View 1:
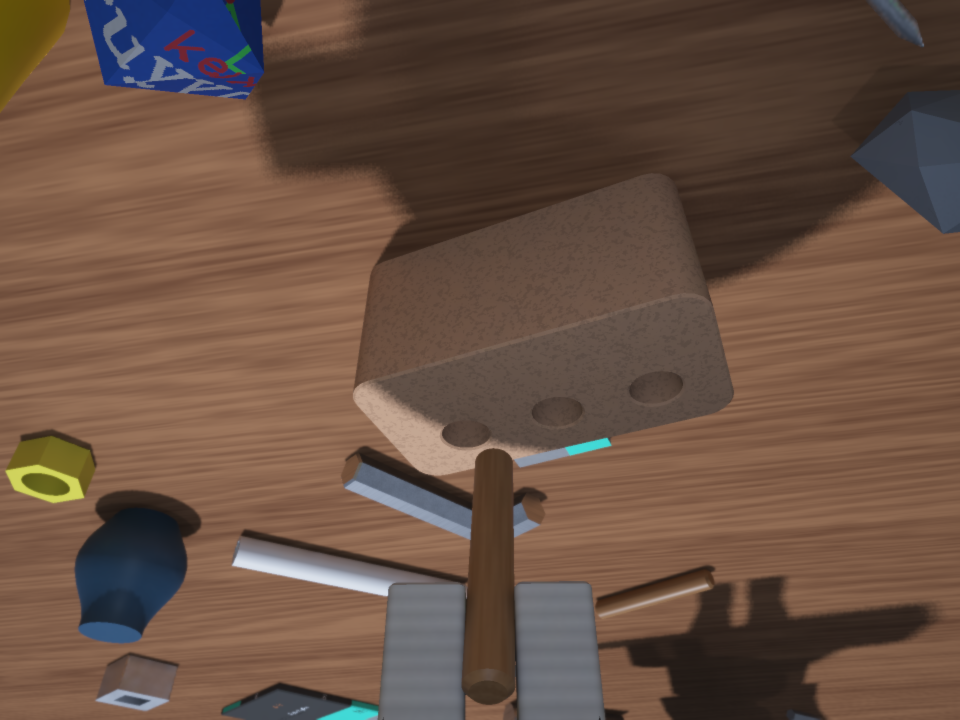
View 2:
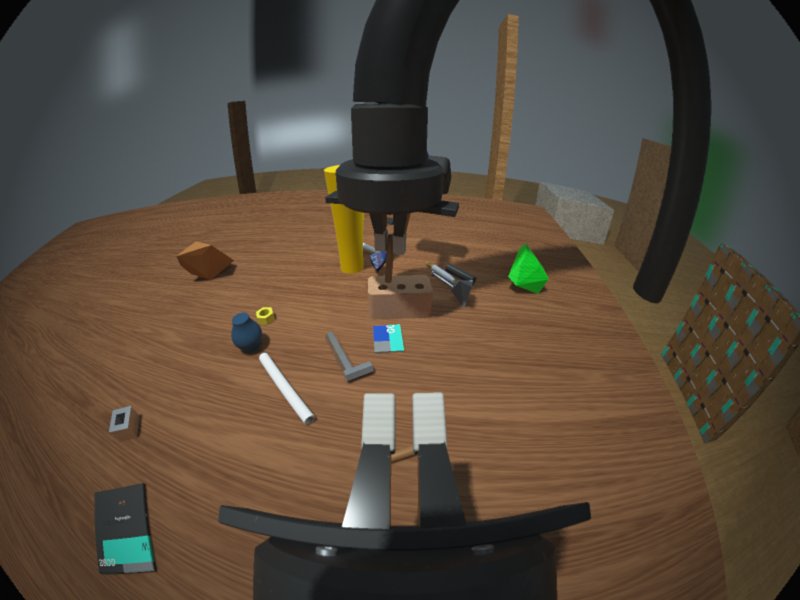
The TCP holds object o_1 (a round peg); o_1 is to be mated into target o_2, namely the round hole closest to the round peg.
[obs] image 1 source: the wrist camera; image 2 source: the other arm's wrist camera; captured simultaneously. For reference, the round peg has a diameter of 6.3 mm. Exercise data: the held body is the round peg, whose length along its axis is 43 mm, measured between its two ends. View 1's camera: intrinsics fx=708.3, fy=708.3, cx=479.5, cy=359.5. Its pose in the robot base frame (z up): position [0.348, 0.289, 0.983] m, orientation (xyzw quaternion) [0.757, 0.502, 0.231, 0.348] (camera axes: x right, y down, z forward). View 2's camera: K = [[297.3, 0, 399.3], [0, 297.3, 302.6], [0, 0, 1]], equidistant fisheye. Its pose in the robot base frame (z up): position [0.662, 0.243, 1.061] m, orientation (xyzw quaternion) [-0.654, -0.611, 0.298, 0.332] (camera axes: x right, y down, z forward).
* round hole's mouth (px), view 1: (466, 435)
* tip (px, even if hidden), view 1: (494, 459)
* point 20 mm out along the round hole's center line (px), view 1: (464, 542)
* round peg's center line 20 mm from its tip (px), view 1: (491, 548)
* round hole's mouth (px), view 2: (382, 287)
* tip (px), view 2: (388, 282)
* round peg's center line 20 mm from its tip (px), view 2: (389, 260)
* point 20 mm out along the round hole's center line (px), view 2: (382, 268)
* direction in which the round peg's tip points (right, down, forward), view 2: [-0.08, 0.94, 0.32]
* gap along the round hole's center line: 0.56 cm
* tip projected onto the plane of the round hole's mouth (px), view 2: (388, 287)
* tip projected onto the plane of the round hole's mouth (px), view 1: (493, 432)
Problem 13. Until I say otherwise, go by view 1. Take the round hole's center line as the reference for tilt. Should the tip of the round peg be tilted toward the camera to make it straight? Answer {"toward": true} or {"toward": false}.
{"toward": true}
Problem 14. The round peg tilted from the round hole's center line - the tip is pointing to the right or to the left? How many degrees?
2 deg right
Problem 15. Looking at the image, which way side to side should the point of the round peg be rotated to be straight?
Left
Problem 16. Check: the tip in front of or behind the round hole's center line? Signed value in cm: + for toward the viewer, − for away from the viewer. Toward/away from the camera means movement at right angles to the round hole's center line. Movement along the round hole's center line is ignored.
0.11
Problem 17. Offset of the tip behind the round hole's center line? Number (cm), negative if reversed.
-0.11
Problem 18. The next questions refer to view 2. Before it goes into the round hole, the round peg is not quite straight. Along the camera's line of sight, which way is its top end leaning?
Away from the camera
